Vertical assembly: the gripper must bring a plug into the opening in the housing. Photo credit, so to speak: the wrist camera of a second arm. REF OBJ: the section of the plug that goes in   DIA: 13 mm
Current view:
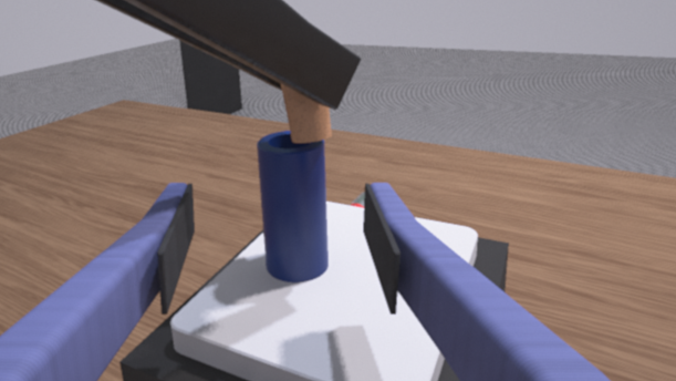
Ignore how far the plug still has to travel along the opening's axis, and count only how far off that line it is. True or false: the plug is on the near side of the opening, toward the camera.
True

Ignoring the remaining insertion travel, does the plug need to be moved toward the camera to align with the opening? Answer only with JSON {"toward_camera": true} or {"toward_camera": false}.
{"toward_camera": false}

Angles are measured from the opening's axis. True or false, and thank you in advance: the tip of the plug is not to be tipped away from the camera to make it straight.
False

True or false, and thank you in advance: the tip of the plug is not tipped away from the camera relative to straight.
True

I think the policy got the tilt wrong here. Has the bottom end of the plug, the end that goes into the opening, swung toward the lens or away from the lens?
toward

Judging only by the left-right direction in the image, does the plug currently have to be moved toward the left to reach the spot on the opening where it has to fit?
Yes

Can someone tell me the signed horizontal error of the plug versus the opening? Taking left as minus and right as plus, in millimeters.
+6 mm

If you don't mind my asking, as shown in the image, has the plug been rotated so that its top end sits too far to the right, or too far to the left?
Its top end sits 5.8° too far to the left.

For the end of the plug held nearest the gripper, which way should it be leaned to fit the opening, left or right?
right
